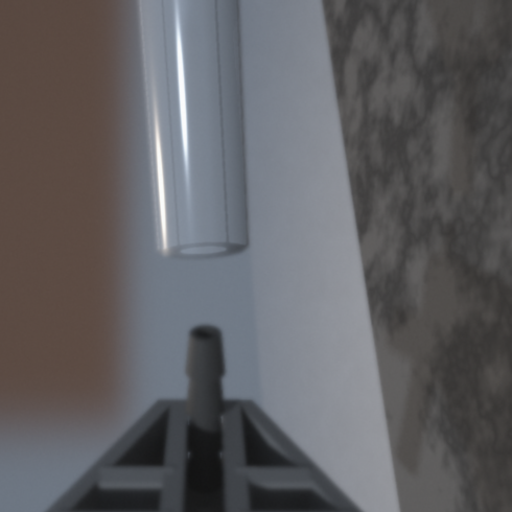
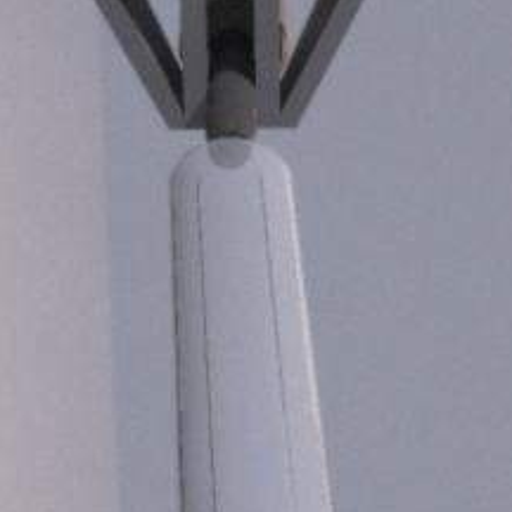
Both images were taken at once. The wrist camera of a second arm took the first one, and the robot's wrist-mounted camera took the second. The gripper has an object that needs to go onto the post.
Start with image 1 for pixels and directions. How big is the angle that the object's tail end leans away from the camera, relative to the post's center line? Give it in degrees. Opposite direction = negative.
13
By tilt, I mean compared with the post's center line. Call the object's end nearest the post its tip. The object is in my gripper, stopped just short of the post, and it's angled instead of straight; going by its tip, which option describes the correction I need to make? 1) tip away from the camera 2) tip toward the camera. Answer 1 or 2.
1
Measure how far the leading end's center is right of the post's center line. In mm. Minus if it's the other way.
-0.2
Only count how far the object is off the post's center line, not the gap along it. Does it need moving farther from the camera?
Yes.
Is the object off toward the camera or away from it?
toward
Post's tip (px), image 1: [205, 332]
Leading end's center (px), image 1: [203, 250]
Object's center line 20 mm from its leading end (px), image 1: [191, 43]
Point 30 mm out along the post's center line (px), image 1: [206, 54]
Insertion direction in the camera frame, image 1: [-0.01, 0.90, 0.43]
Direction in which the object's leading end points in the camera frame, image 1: [0.05, 0.97, 0.23]
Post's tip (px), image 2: [229, 150]
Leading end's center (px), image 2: [229, 183]
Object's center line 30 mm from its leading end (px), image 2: [253, 487]
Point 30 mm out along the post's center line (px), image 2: [222, 345]
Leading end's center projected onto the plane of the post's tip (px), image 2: [231, 121]
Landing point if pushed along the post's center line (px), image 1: [203, 344]
